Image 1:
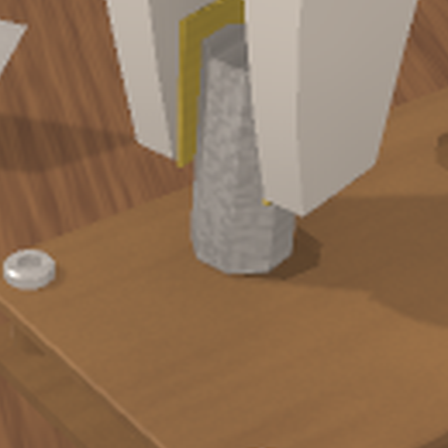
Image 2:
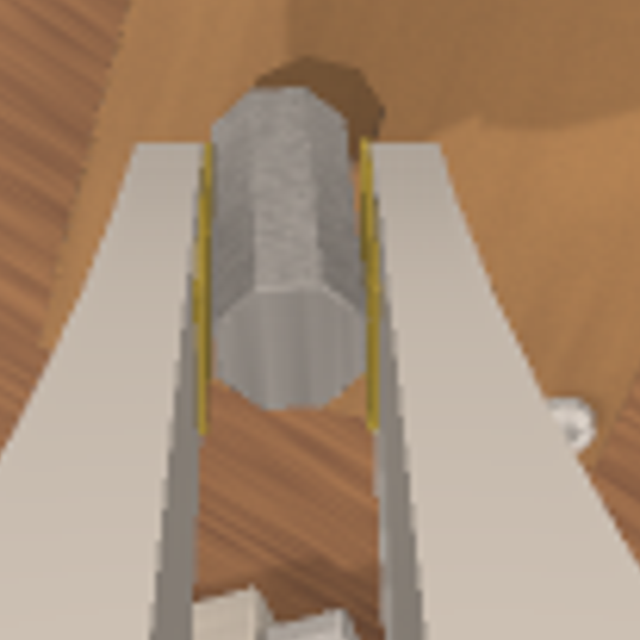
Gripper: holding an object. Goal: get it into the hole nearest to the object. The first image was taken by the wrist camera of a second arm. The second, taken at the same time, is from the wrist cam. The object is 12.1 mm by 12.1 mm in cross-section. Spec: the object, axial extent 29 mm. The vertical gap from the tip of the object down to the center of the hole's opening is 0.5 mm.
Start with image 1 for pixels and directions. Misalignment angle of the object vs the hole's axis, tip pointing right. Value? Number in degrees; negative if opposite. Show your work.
Tip at (240, 246)
20 mm back along its center line: (251, 113)
If it were straight, that would be at (243, 110)
The difference has a component of 8.0 px right
At about 8.34 px/mm, that's 8.0 / 8.34 = 1.0 mm
Its tail end leans asin(1.0 / 20) = 3° that way, so its tip points left
Answer: -3

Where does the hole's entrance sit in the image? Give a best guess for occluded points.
(271, 250)

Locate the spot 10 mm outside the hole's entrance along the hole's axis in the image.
(273, 183)

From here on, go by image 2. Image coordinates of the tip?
(279, 143)

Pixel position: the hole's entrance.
(313, 118)

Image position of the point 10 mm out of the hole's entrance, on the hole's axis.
(312, 181)

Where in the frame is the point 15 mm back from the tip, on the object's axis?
(285, 240)

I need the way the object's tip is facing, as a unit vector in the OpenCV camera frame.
[-0.06, -0.43, 0.90]

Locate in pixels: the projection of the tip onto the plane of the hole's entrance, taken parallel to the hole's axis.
(279, 140)

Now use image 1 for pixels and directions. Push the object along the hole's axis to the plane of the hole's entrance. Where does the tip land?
(240, 249)

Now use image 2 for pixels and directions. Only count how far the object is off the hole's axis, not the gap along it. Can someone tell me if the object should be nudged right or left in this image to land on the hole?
It should be nudged right.

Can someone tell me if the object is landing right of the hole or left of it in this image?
It's landing left of it.
